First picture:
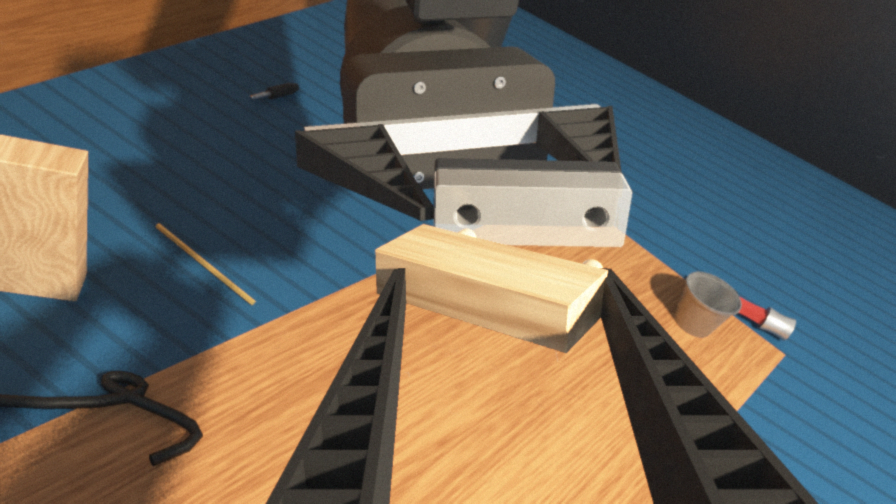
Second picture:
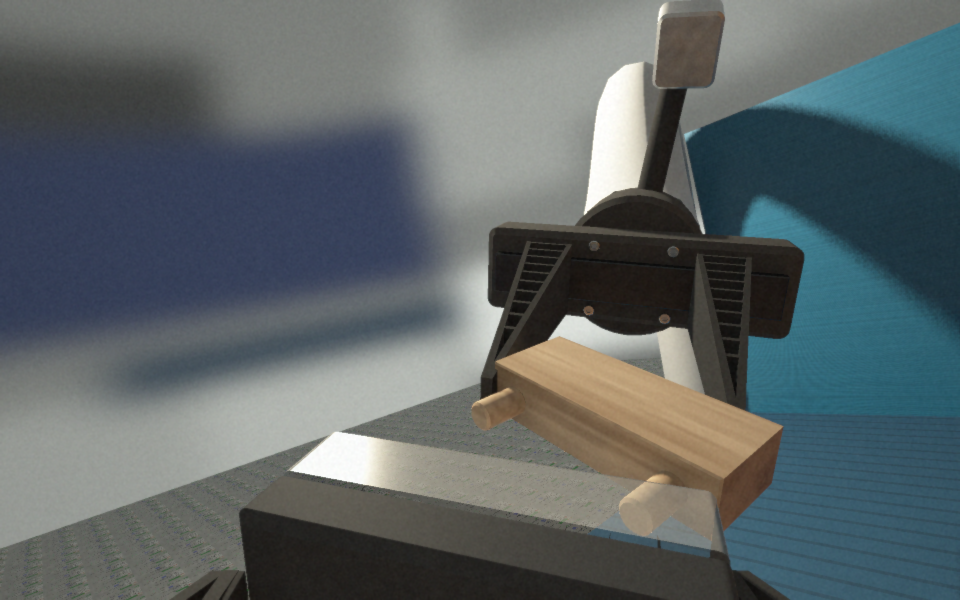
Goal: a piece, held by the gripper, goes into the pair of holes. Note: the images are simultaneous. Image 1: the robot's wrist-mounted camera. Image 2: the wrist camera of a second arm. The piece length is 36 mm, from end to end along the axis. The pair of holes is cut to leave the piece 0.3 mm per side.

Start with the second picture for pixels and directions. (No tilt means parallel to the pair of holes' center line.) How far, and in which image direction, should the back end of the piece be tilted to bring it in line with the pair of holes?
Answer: 31° to the left
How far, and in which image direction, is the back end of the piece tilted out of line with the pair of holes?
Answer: 31° to the right
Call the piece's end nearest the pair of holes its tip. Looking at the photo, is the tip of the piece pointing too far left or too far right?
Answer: It's pointing too far left.
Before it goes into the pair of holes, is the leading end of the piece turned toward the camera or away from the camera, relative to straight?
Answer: away
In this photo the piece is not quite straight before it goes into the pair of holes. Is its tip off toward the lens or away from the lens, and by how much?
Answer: Away from the lens, 16°
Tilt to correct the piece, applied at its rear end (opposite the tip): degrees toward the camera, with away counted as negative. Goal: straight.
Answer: -16°
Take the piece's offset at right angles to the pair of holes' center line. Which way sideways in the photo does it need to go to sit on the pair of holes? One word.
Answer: left
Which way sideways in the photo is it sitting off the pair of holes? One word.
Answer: right
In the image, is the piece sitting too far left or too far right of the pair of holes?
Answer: Right
